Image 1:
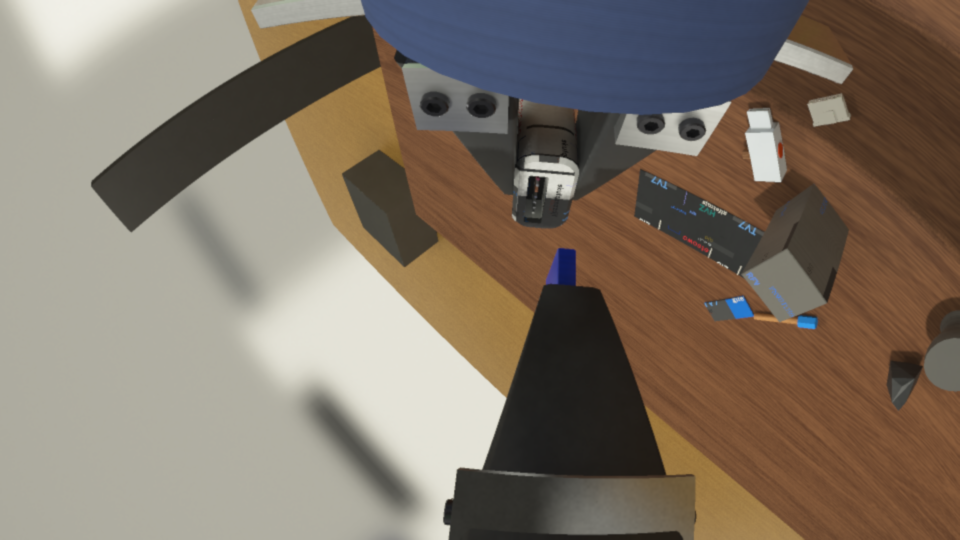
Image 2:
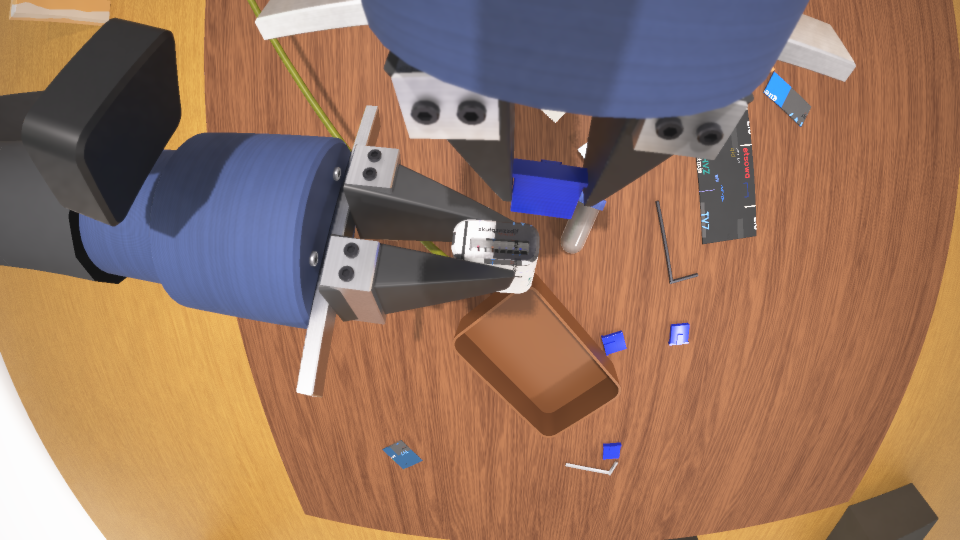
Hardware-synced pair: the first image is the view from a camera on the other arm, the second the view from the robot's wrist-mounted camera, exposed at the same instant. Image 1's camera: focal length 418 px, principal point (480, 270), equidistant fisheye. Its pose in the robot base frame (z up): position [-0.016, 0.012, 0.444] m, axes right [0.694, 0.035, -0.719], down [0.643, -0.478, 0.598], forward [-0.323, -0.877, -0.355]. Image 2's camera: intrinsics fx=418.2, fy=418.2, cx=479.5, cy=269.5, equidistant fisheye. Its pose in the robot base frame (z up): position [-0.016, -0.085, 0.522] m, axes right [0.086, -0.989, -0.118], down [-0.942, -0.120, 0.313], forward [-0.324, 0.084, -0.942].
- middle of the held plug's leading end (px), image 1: (559, 265)
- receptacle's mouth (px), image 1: (535, 201)
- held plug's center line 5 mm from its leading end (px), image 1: (559, 281)
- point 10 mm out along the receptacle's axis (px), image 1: (534, 230)
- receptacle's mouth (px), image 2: (499, 245)
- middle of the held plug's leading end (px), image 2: (541, 209)
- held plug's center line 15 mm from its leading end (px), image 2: (547, 184)
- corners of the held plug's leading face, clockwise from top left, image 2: (511, 198), (571, 206), (571, 219), (509, 211)
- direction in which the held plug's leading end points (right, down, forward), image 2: [0.00, 0.37, 0.93]
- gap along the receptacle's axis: 12.3 mm
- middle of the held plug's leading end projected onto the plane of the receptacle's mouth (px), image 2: (537, 226)
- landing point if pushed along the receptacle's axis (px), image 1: (560, 230)
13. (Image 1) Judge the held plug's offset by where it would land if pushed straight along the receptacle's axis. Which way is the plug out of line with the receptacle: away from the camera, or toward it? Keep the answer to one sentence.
It is out of line away from the camera.
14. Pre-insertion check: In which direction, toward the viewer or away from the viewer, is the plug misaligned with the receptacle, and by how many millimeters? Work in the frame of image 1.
Away from the viewer, 14.1 mm
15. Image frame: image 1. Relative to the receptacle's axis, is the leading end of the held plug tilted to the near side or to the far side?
near side
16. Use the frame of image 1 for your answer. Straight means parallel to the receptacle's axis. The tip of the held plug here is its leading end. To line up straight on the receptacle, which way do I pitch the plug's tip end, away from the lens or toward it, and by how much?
Away from the lens, 2°
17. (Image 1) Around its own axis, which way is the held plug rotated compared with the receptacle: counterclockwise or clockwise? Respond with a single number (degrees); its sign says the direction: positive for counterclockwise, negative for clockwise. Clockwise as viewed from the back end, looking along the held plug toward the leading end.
-3
